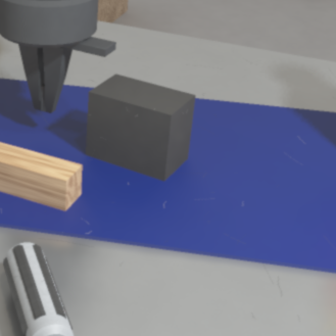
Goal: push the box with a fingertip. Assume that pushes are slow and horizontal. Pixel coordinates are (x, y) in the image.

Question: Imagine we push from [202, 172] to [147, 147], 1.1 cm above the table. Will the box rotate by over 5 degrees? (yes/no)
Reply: no
